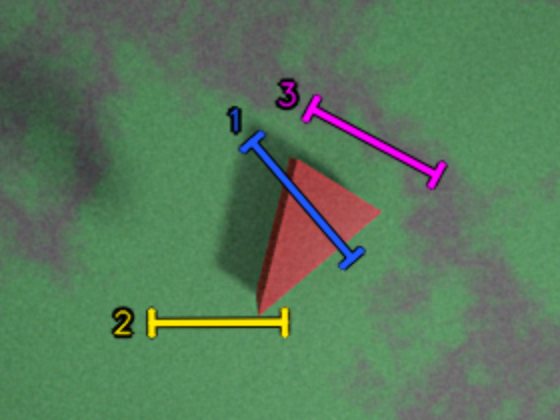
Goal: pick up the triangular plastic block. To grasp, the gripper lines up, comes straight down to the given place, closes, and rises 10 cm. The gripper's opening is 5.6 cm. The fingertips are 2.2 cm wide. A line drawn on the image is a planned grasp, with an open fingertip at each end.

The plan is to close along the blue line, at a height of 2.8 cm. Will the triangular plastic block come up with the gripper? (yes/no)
yes
